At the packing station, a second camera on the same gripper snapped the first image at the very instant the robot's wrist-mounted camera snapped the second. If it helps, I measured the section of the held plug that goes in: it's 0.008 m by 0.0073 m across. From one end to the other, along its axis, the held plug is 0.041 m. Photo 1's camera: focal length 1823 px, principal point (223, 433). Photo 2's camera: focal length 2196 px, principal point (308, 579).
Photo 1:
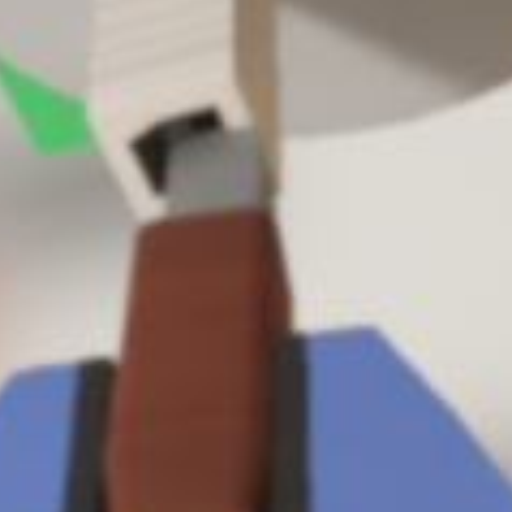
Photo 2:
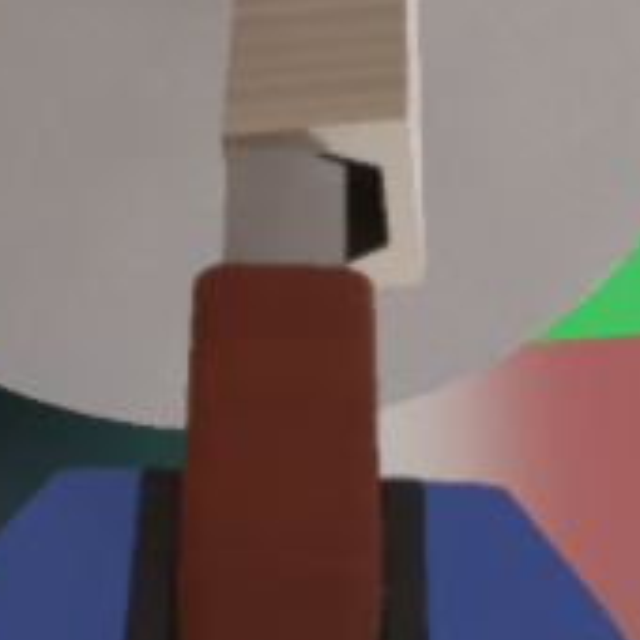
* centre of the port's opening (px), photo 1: (187, 157)
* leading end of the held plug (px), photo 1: (223, 171)
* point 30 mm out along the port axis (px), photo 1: (182, 454)
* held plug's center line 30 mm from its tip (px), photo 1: (202, 436)
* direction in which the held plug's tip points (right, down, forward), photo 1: [0.05, -0.69, 0.72]
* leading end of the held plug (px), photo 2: (284, 196)
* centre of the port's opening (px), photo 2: (325, 211)
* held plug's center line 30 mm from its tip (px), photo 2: (279, 553)
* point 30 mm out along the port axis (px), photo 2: (314, 521)
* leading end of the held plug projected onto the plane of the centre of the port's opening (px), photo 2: (284, 191)
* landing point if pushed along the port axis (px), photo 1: (223, 166)
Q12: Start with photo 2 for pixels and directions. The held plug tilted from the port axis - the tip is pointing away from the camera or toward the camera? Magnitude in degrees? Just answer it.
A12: toward, 6.7°
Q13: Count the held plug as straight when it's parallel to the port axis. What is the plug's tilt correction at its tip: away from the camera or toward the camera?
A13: The tip needs 6.7° away from the camera.
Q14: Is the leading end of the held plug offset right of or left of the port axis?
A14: left
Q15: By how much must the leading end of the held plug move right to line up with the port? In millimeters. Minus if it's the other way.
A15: 3
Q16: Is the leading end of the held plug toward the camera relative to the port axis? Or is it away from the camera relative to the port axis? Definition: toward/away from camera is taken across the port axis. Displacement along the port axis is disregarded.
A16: toward
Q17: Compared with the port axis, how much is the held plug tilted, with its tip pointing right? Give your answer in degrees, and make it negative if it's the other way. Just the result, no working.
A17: -1.6
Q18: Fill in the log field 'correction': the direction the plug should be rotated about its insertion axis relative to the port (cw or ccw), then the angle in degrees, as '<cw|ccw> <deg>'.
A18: ccw 8.6
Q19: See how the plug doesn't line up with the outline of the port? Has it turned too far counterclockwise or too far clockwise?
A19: clockwise
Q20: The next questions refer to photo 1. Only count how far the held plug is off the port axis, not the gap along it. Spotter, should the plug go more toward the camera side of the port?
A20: Yes
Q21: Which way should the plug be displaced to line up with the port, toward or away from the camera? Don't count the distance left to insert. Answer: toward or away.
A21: toward
